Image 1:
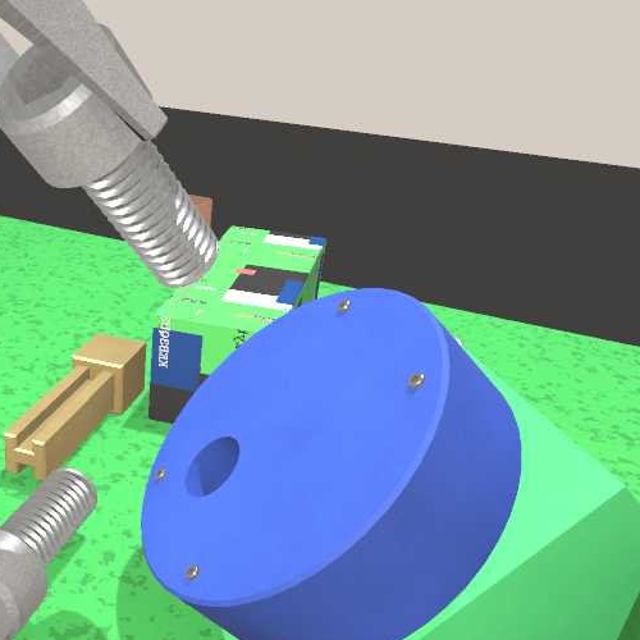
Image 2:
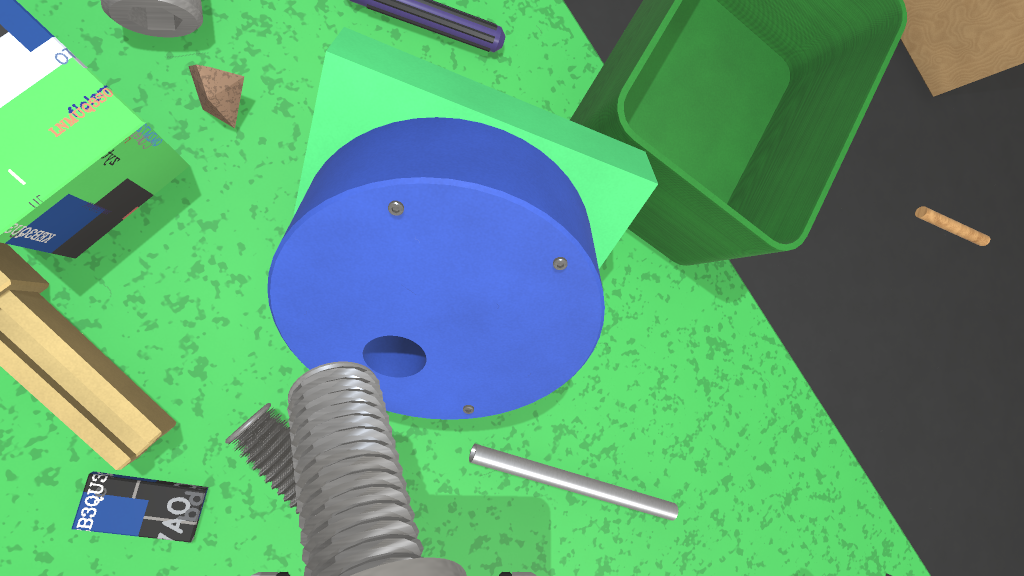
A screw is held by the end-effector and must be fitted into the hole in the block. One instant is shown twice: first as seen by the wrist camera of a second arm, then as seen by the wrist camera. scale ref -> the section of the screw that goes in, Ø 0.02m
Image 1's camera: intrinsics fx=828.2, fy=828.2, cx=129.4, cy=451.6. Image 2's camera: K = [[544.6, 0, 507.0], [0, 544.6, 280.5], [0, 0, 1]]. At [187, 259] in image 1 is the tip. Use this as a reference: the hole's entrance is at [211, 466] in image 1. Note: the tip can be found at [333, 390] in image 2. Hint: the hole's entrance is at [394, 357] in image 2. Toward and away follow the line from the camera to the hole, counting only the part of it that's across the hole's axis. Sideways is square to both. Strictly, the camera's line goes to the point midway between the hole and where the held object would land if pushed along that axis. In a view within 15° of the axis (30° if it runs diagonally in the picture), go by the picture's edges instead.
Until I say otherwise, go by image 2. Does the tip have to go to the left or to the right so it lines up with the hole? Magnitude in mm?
right, 13.3 mm
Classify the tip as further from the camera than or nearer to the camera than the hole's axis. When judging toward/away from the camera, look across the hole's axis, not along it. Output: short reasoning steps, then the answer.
Image 2: tip at [333, 390], hole at [394, 357]
Image 1: tip at [187, 259], hole at [211, 466]
Let g be the gap along the axis, d the offset away from image 2's camera, and s the offset to the right in image 2
s ≈ -13.3 mm
In image 2 it looks 9.5 mm out along the axis: 0.77 g + 0.64 d + 0.03 s = 9.5
In image 1 it looks -39.4 mm across the axis (down is positive): 0.98 d + 0.19 s = -39.4
Solving: g = 44.1 mm, d = -37.6 mm
Answer: nearer
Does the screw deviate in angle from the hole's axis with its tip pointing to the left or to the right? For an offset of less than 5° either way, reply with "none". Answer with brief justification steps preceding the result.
Tip at [333, 390]
30 mm back along its center line: [356, 513]
If it were straight, that would be at [294, 525]
The difference has a component of 58.0 px to the right
At about 5.65 px/mm, that's 58.0 / 5.65 = 10.3 mm
Its tail end leans asin(10.3 / 30) = 20° that way, so its tip points to the left
Answer: left
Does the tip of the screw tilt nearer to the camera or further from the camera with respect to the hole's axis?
further
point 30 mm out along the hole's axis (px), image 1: [140, 408]
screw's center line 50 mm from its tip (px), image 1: [88, 126]
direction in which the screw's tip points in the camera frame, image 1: [0.50, 0.43, 0.75]
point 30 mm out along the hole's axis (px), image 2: [378, 436]
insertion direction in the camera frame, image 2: [0.00, -0.66, 0.75]
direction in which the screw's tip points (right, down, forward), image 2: [-0.36, -0.60, 0.71]
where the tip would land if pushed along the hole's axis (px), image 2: [371, 264]
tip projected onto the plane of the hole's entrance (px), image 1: [287, 356]
